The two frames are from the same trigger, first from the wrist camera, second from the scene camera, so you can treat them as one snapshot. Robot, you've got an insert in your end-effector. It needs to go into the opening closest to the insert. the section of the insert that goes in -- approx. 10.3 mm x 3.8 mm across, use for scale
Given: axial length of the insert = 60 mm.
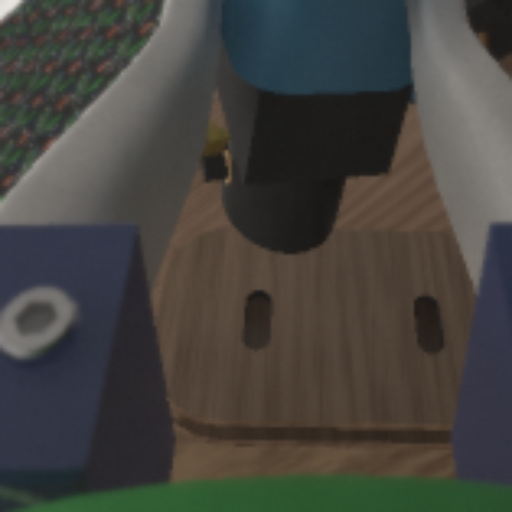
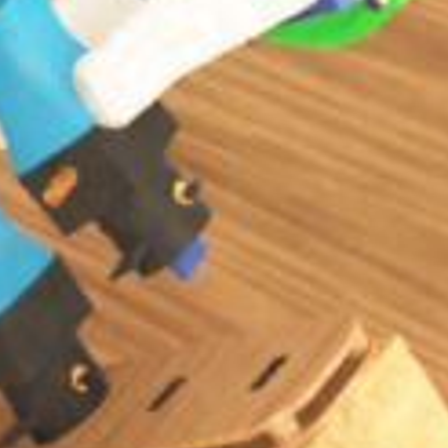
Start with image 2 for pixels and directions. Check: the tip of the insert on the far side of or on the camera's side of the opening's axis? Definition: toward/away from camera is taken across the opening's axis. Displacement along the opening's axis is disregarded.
Far side
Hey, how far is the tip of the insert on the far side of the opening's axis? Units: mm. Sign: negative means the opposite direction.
2.1
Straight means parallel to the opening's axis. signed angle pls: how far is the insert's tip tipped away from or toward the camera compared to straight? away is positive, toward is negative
-3°
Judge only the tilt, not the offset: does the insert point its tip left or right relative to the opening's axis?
Right
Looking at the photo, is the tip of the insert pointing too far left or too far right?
It's pointing too far right.
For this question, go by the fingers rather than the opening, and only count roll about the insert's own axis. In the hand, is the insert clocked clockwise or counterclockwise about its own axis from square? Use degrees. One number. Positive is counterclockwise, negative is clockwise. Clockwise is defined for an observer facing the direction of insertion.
16
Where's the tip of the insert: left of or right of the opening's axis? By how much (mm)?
Left, 0.5 mm
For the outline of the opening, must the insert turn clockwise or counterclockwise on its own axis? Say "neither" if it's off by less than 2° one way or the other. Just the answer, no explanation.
Clockwise
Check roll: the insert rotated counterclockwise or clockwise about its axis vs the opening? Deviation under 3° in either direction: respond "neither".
Counterclockwise
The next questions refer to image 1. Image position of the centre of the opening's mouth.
[257, 319]
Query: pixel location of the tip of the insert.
[273, 226]
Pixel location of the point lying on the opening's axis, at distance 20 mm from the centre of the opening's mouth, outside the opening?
[260, 236]
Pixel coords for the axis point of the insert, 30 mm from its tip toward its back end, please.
[307, 58]
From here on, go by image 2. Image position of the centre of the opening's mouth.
[269, 372]
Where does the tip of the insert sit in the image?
[195, 264]
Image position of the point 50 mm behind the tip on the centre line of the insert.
[15, 54]
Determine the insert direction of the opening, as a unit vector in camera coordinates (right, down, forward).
[0.55, 0.83, 0.07]
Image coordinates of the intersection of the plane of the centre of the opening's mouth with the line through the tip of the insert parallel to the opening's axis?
[264, 370]
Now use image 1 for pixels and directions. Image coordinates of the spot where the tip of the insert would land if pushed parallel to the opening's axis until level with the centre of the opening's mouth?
[269, 325]
